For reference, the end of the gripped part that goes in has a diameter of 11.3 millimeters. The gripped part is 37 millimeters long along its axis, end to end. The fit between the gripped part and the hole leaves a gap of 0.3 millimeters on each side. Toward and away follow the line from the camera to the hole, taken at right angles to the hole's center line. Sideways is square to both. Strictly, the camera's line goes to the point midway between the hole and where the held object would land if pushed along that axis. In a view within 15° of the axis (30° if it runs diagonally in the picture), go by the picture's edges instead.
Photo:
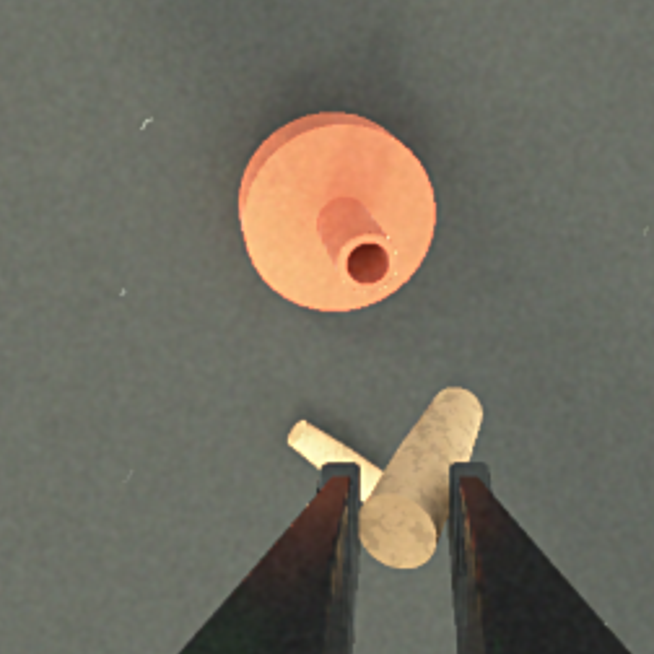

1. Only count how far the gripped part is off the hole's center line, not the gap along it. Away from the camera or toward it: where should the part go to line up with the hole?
Away from it

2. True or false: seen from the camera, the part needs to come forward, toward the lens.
False

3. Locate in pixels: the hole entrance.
[368, 263]

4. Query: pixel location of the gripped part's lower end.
[457, 410]

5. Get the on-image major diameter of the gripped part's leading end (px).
51 px

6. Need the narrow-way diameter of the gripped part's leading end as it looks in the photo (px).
44 px

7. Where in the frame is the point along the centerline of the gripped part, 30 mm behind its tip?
[409, 505]

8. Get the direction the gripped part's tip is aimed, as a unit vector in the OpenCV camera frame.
[0.29, -0.24, 0.93]

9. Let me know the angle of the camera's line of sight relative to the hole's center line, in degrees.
22.1 degrees

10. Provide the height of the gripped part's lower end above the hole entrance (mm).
84.8 mm

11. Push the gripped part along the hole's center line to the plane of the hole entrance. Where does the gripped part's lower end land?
[366, 260]

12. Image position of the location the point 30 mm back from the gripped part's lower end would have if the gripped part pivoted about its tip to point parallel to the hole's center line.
[514, 505]
